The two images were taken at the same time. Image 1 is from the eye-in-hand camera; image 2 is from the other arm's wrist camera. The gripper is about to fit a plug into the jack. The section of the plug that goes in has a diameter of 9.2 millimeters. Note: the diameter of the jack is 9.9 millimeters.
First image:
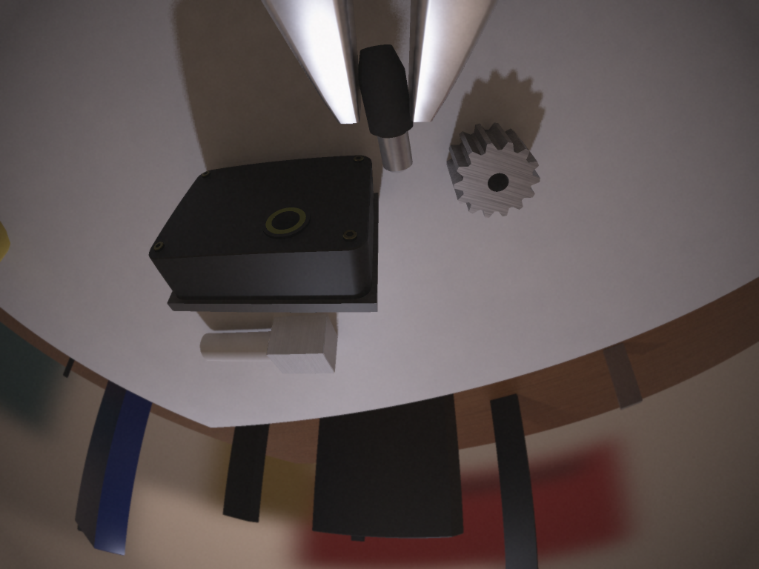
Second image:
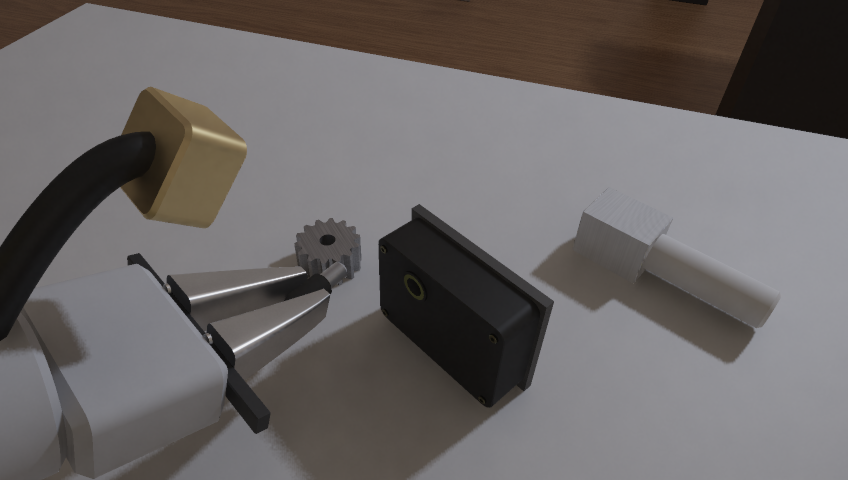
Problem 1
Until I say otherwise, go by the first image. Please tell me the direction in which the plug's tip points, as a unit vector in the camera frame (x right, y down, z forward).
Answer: [0.18, 0.63, 0.75]
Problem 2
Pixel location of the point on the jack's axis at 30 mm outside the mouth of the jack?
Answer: (264, 139)
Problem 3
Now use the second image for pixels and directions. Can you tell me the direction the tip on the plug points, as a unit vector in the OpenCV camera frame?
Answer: [0.62, -0.53, 0.58]
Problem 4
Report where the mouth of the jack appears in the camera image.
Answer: (413, 287)
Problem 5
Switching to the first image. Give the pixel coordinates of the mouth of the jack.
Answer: (285, 220)
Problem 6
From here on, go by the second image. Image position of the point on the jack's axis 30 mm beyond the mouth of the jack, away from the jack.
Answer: (364, 320)
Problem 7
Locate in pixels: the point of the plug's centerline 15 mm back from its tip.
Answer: (321, 285)
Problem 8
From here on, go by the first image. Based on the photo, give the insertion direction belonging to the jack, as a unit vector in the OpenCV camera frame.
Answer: [0.03, 0.64, 0.77]
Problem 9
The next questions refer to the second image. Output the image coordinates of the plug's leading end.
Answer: (342, 268)
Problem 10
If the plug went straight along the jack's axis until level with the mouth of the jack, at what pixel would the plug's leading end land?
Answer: (364, 254)
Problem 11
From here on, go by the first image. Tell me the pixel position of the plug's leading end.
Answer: (398, 167)
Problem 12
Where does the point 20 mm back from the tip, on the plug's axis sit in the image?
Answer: (387, 108)
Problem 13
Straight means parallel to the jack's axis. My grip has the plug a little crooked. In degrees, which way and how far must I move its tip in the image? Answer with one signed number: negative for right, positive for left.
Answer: 8°
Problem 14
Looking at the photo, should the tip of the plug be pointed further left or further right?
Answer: It should be pointed further left.
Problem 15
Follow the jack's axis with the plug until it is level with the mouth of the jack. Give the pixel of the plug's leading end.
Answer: (398, 203)
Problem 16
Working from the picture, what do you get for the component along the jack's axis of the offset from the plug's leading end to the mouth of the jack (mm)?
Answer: 14.3
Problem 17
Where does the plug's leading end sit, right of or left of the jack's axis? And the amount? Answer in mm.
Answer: 38.1 mm right
